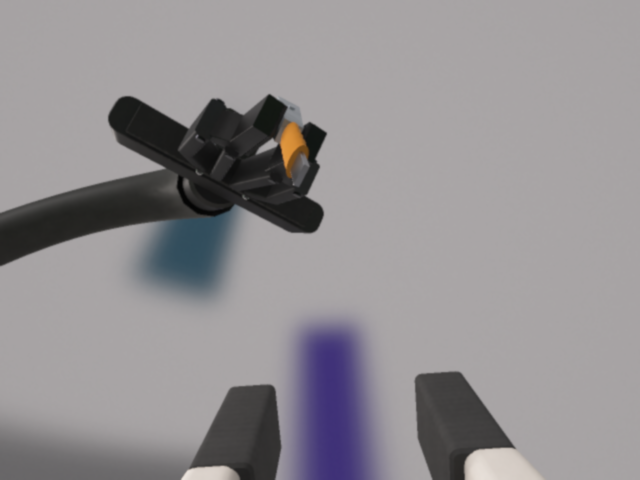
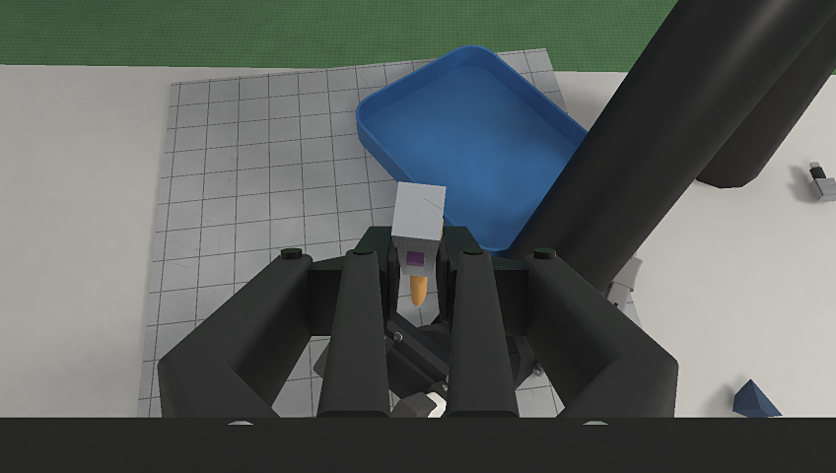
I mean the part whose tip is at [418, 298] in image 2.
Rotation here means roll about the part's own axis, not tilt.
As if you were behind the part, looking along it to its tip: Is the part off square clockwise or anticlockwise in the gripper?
clockwise
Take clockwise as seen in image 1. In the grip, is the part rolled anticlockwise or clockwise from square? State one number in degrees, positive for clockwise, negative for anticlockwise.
-7
